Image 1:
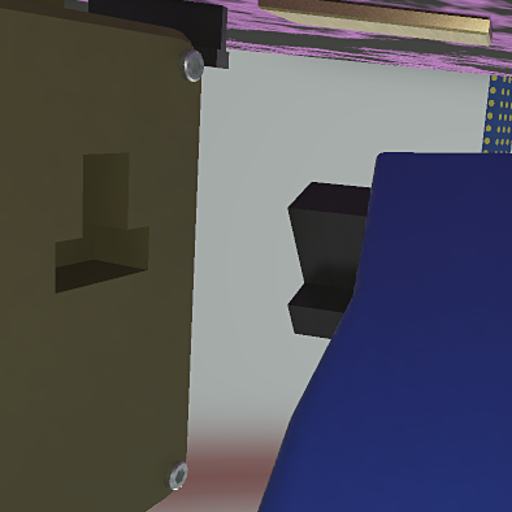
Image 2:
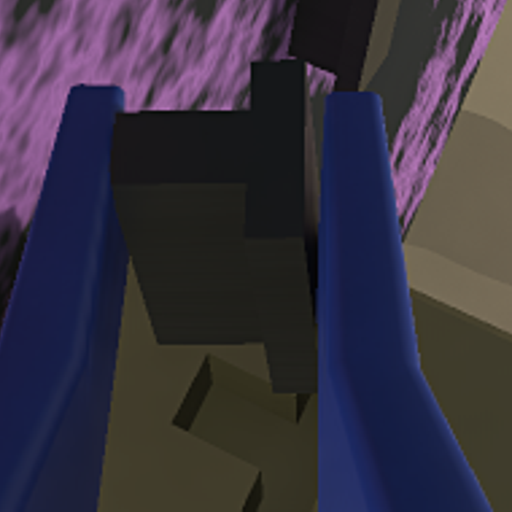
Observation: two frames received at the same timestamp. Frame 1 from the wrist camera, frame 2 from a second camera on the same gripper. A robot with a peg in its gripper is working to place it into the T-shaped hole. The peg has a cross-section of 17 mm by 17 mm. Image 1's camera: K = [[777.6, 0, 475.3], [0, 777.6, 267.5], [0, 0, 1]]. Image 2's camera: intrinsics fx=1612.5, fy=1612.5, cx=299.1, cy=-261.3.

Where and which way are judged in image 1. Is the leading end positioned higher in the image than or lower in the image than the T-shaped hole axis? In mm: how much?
1 mm higher

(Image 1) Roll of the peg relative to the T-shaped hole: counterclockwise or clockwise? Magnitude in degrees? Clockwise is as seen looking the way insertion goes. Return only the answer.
24.9 deg counterclockwise

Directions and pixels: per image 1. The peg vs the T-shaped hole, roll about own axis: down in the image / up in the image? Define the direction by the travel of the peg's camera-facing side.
down

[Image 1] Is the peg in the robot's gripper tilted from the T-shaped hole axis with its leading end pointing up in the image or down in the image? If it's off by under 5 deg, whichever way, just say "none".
none
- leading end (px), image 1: (311, 247)
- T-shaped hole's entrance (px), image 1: (106, 218)
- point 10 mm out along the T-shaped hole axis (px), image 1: (163, 228)
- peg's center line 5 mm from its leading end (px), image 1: (344, 251)
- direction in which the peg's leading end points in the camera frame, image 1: [-0.96, -0.12, 0.26]
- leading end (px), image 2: (241, 310)
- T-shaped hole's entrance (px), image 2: (260, 423)
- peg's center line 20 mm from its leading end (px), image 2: (223, 225)
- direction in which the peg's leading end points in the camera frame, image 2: [0.06, 0.67, 0.74]
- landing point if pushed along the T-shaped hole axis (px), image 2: (253, 420)
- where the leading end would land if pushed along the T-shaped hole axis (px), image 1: (106, 211)
